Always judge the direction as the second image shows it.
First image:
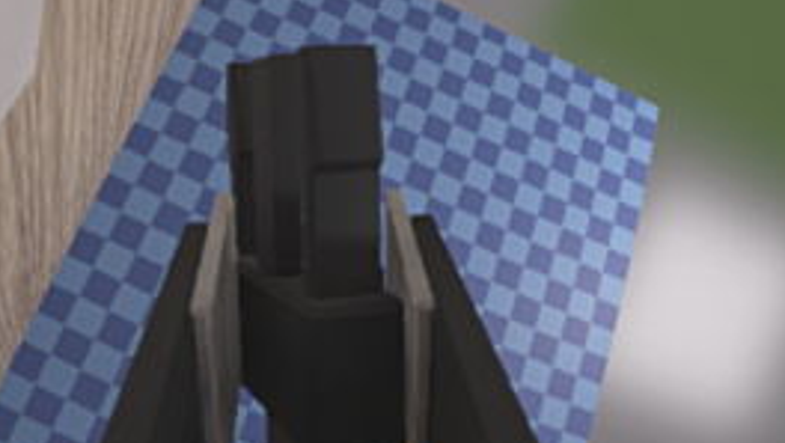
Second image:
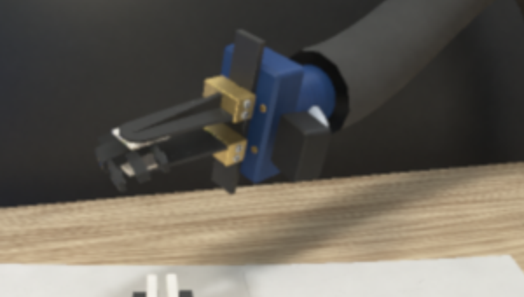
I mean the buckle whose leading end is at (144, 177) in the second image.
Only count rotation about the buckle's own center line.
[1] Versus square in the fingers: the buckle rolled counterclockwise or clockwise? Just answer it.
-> counterclockwise
